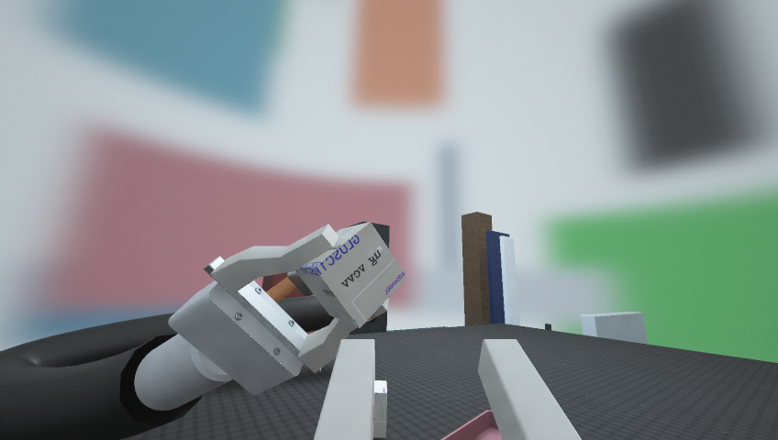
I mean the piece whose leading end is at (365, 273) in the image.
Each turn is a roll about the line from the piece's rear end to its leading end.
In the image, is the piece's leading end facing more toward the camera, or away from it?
toward
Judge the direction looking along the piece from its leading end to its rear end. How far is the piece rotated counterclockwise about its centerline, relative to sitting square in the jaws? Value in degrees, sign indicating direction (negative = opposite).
-5
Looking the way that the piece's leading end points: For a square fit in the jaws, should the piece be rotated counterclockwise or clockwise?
clockwise
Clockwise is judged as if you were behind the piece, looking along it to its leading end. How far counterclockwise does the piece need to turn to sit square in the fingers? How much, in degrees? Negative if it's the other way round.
-5
